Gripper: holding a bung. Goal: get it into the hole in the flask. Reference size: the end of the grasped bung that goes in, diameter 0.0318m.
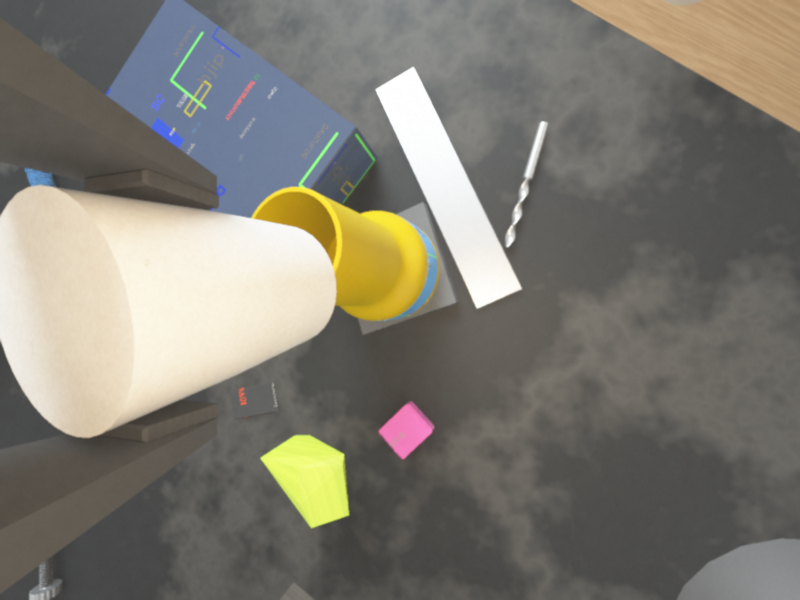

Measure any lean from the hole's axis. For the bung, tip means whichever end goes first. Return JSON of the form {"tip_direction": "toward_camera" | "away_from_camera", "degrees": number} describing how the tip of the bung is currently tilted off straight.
{"tip_direction": "toward_camera", "degrees": 2}

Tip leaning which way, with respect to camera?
Toward the camera.

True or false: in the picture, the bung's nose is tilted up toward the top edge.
True

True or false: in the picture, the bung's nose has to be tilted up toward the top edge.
False

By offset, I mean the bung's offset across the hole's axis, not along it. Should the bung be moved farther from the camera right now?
Yes

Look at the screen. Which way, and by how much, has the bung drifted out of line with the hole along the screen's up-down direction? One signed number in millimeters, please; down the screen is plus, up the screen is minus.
+10.5 mm

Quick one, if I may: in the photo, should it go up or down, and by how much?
Up, 10.5 mm
